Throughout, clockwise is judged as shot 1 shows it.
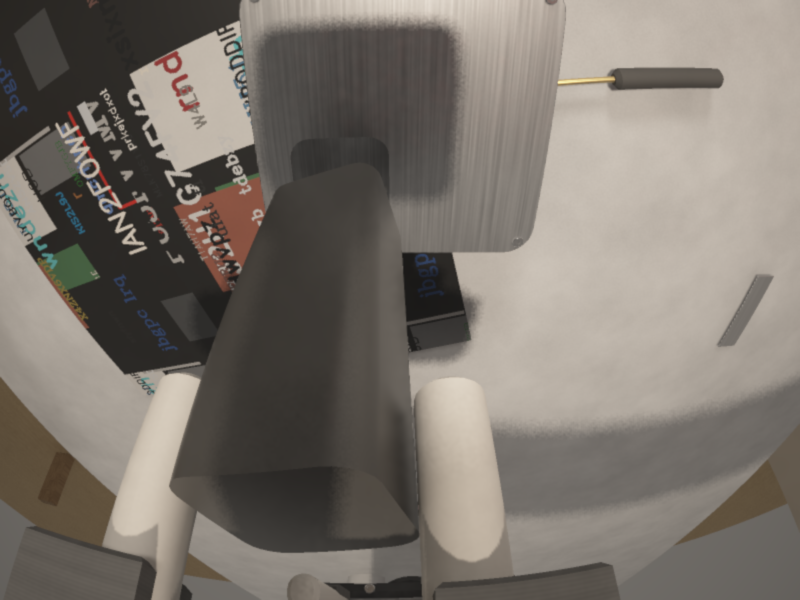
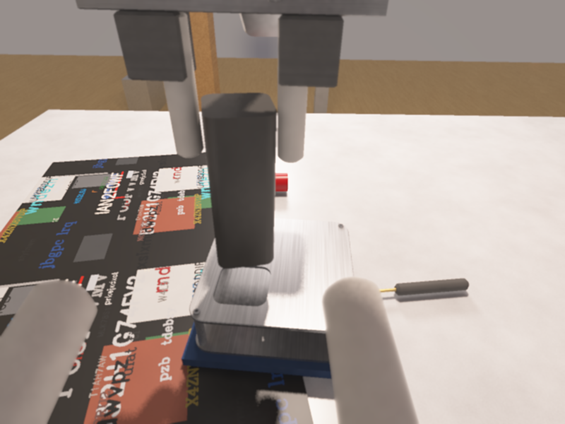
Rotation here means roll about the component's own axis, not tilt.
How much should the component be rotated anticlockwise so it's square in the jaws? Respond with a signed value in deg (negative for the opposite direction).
-15
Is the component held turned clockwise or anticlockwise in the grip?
Anticlockwise
